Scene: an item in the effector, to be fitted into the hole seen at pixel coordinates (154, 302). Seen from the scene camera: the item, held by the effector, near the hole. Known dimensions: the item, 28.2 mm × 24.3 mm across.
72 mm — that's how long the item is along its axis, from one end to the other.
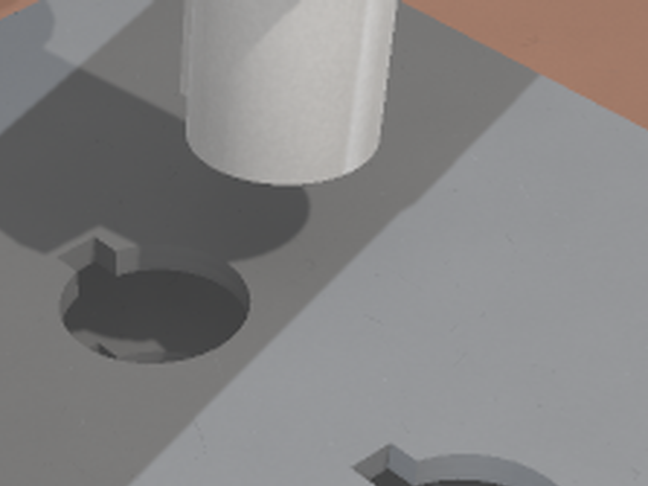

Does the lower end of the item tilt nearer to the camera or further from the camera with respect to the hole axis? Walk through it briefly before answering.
Lower end at [282, 133]
10 mm back along its center line: [288, 60]
If it were straight, that would be at [285, 63]
The difference has a component of 2.7 px further from the camera
At about 4.46 px/mm, that's 2.7 / 4.46 = 0.6 mm
Its top leans asin(0.6 / 10) = 3° that way, so its lower end points nearer to the camera
=> nearer
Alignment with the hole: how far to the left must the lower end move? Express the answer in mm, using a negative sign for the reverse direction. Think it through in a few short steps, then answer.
Lower end at [282, 133], hole at [154, 302]
Gap along the axis ≈ 15.3 mm
Pushed straight in, it lands at [277, 233]
Its miss has a component of 121.6 px to the right
Scale that way ≈ 7.72 px/mm
Offset = 121.6 / 7.72 = 15.8 mm
=> 15.8
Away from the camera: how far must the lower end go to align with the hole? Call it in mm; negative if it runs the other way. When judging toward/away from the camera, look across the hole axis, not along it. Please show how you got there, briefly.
Lower end at [282, 133], hole at [154, 302]
Gap along the axis ≈ 15.3 mm
Pushed straight in, it lands at [277, 233]
Its miss has a component of 68.3 px further from the camera
Scale that way ≈ 4.71 px/mm
Offset = 68.3 / 4.71 = 14.5 mm
=> -14.5
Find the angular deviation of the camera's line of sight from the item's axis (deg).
60°
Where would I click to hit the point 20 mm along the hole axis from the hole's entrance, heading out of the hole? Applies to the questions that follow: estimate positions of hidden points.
[153, 170]
